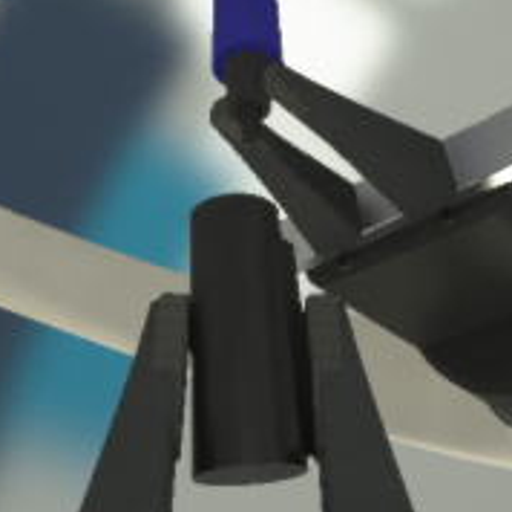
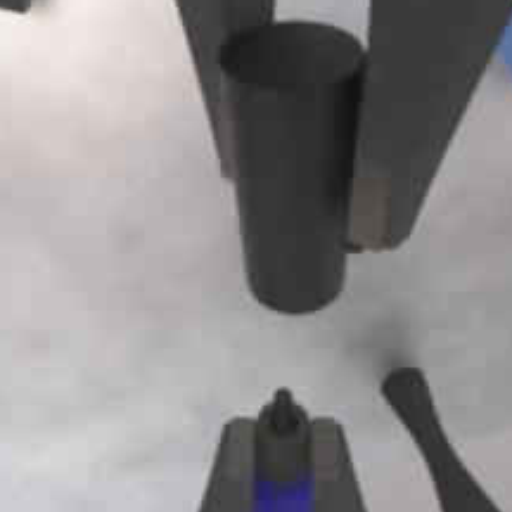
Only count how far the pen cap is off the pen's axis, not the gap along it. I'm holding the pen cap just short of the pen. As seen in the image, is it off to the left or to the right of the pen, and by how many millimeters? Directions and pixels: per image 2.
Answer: To the right, 1.9 mm
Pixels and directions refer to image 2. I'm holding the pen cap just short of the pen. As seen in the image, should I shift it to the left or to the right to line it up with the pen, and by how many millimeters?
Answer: To the left, 1.9 mm
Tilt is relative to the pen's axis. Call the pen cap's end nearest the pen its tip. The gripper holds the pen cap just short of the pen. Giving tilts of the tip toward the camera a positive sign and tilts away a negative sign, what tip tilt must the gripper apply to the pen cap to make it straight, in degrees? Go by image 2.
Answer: +6.5°
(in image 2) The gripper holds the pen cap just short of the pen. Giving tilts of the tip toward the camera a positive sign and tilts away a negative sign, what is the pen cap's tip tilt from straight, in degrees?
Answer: -6.5°
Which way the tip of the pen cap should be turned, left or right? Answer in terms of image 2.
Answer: It should be turned to the left.
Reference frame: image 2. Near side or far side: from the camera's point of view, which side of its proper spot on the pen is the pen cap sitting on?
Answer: Far side
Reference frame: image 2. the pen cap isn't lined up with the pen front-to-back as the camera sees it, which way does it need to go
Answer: forward, toward the camera
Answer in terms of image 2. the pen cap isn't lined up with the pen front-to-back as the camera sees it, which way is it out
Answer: back, away from the camera
